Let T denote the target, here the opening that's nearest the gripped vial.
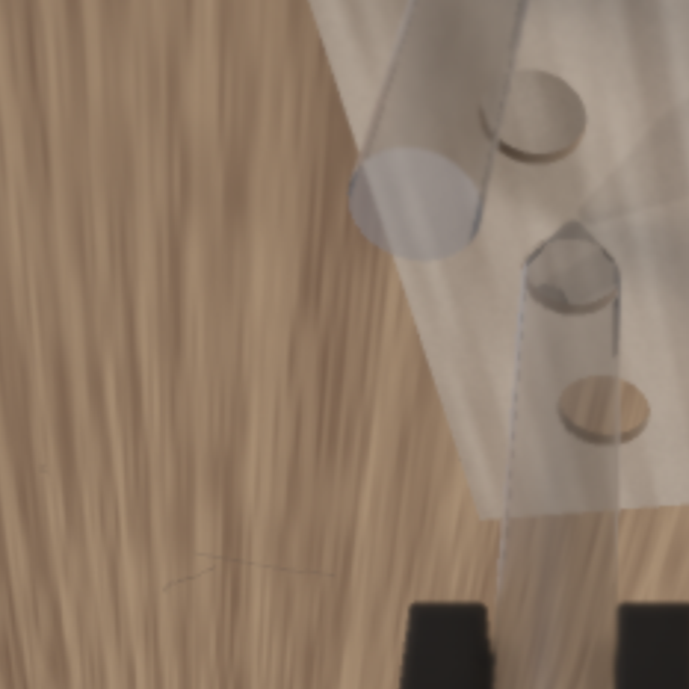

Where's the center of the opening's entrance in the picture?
(571, 275)

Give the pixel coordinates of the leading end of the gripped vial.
(573, 230)

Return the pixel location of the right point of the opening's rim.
(620, 283)

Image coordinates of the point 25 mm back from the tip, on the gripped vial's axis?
(565, 397)

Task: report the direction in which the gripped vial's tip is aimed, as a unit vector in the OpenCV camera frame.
[0.00, -0.71, 0.70]

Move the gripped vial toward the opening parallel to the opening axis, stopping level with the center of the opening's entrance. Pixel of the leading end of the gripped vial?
(574, 223)

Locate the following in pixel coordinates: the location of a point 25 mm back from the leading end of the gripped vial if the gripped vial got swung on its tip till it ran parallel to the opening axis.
(545, 404)

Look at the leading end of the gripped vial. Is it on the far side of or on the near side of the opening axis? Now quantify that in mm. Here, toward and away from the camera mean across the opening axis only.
6.1 mm to the near side

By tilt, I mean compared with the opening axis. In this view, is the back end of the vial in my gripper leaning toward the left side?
No

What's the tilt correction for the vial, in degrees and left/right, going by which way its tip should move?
3.6° right

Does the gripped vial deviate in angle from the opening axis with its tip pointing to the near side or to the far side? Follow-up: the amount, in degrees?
2.4 degrees to the far side

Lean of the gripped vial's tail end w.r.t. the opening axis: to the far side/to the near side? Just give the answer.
Near side
